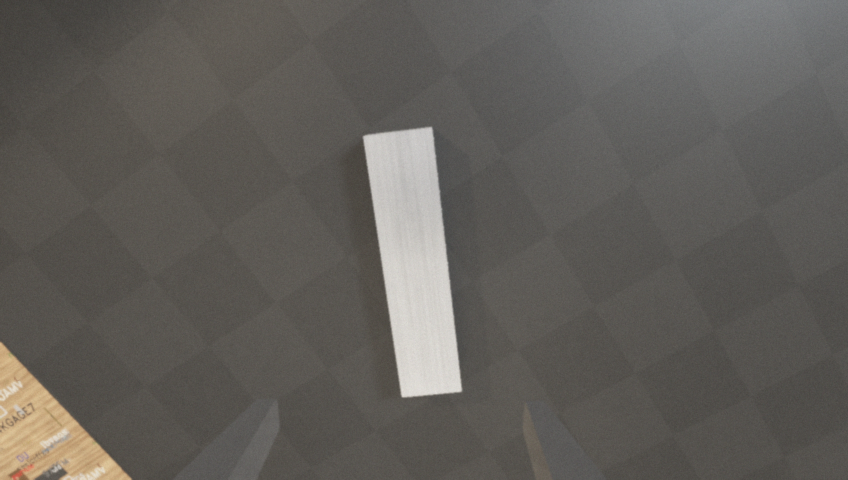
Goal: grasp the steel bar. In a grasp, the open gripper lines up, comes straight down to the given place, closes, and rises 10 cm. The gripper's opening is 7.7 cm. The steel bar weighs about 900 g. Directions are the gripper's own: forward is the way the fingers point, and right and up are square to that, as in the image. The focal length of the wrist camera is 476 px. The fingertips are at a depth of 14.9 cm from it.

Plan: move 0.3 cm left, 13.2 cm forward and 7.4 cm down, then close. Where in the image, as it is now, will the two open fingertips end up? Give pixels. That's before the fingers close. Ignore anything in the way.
(349, 388) and (473, 389)

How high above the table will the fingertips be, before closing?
1.4 cm

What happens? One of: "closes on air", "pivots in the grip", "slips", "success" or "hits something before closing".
pivots in the grip
